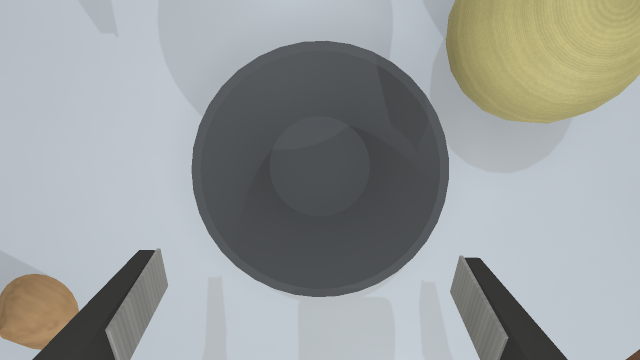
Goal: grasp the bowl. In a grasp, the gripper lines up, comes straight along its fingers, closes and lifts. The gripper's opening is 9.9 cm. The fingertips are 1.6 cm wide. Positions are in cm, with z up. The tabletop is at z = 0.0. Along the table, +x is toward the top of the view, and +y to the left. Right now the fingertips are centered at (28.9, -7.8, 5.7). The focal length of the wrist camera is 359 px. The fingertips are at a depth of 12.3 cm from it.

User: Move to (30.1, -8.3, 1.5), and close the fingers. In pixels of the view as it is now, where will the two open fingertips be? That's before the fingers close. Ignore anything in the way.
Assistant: (212, 209) and (431, 214)

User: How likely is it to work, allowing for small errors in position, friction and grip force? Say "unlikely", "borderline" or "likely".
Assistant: likely

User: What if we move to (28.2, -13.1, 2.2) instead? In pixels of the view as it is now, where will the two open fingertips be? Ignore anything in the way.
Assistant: (320, 253) and (541, 258)

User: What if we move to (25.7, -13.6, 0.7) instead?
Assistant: (330, 292) and (529, 296)

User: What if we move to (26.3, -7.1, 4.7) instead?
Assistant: (161, 327) and (424, 332)

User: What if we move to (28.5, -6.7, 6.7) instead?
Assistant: (119, 293) and (433, 300)

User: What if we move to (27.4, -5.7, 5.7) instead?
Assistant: (106, 310) and (393, 316)

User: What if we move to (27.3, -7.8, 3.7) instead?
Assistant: (187, 287) and (433, 292)

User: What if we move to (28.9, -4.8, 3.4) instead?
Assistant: (113, 248) and (358, 254)
